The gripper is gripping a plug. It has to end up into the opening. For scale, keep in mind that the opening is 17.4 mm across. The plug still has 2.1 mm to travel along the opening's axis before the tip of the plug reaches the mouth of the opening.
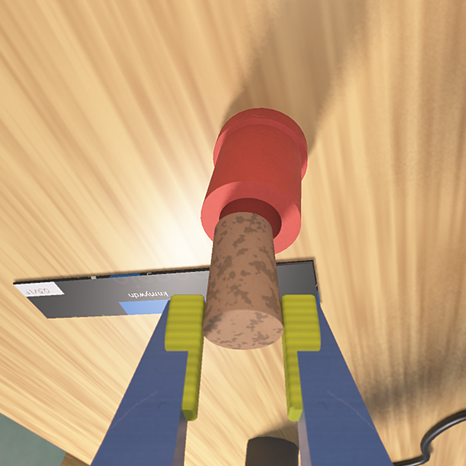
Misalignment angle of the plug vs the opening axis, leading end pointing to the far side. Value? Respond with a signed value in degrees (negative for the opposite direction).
-2.8
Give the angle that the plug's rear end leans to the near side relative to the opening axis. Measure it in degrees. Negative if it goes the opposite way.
-2.8
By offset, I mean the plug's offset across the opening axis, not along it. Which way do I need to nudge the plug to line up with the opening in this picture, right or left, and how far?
Right, 1 mm
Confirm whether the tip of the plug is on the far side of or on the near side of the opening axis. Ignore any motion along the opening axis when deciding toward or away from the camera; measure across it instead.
far side
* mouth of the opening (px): (250, 222)
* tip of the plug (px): (243, 233)
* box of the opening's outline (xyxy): [219, 197, 281, 245]
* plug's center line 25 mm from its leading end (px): (242, 312)
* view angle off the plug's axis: 46.8°
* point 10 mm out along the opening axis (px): (246, 248)
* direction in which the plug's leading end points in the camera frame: [0.00, -0.73, 0.69]
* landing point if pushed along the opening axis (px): (244, 227)
